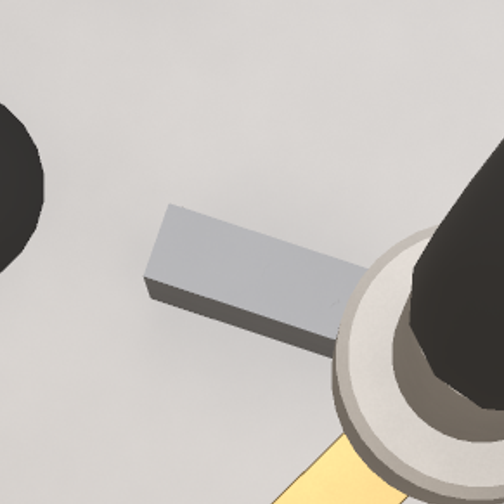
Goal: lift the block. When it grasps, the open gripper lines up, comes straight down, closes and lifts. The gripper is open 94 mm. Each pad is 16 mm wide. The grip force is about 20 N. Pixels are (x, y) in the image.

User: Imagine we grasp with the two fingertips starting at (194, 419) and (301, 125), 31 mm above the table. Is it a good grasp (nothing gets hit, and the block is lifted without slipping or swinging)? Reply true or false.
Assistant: true
